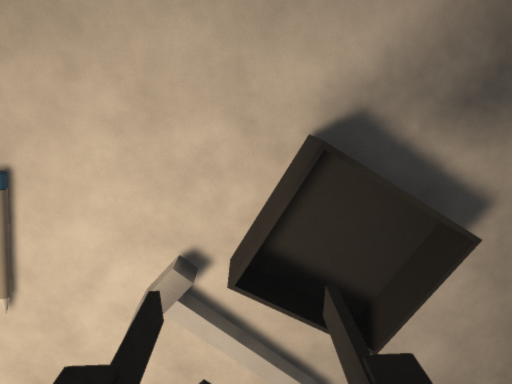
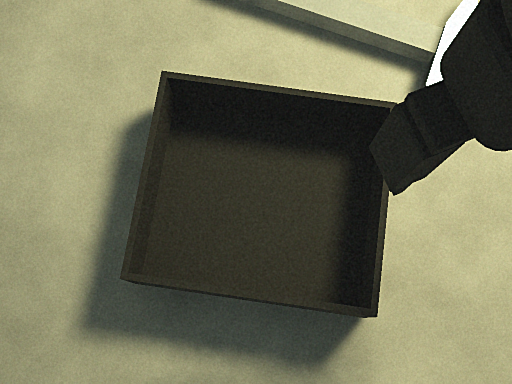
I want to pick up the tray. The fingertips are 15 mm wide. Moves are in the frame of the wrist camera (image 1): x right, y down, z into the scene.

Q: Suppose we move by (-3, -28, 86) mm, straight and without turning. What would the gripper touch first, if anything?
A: Nothing

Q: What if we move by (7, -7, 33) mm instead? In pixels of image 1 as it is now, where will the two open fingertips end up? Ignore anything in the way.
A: (196, 265) and (320, 262)

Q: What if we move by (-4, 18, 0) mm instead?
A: (153, 348) and (315, 342)
